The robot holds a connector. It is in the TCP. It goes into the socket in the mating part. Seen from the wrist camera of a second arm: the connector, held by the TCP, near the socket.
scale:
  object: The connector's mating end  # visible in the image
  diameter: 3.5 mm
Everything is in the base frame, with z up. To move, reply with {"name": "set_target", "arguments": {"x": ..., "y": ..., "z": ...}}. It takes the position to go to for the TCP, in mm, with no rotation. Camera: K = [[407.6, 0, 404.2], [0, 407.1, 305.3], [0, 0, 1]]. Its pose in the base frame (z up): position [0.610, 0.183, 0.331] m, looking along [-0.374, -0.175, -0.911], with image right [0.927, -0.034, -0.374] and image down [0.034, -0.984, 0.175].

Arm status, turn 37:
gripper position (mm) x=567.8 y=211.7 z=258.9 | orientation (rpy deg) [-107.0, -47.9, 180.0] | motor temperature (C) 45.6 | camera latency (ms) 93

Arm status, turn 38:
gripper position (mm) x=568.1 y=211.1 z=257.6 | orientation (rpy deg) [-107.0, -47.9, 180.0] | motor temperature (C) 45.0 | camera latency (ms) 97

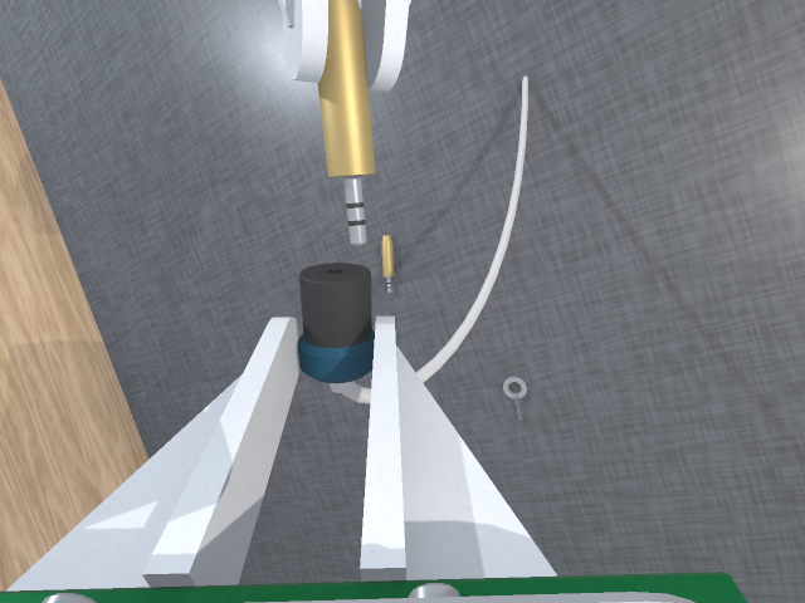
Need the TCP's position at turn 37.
x=567.8 y=211.7 z=258.9
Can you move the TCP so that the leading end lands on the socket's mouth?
{"name": "set_target", "arguments": {"x": 561.4, "y": 205.3, "z": 256.7}}
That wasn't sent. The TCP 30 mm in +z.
{"name": "set_target", "arguments": {"x": 568.1, "y": 211.1, "z": 287.6}}
